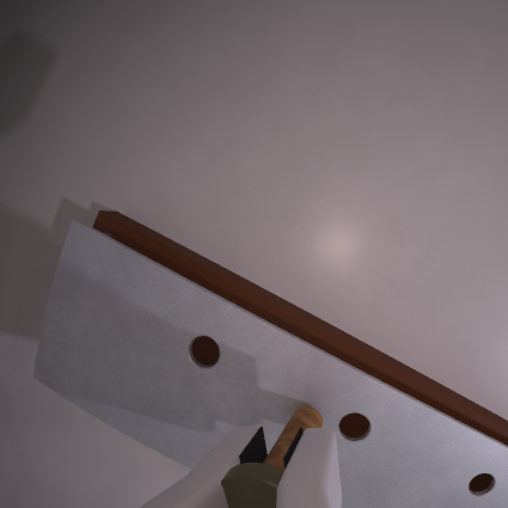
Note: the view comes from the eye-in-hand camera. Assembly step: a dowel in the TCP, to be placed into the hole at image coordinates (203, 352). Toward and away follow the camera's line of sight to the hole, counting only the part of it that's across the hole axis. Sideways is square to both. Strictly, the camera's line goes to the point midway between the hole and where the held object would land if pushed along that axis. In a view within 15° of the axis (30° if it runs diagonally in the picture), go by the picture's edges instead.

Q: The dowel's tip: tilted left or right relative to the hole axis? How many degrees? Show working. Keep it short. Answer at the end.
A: Tip at (307, 420)
30 mm back along its center line: (279, 474)
If it were straight, that would be at (300, 475)
The difference has a component of 18.1 px left
At about 4.12 px/mm, that's 18.1 / 4.12 = 4.4 mm
Its rear end leans asin(4.4 / 30) = 8° that way, so its tip points right
So: 8 deg right
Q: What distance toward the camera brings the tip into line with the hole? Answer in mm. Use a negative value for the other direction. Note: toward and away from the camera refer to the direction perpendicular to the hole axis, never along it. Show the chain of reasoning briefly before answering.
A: Tip at (307, 420), hole at (203, 352)
Gap along the axis ≈ 1.8 mm
Pushed straight in, it lands at (308, 418)
Its miss has a component of 7.7 px away from the camera
Scale that way ≈ 3.04 px/mm
Offset = 7.7 / 3.04 = 2.5 mm
So: 2.5
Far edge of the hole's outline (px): (197, 366)
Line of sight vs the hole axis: 25 deg
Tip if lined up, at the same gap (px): (201, 354)
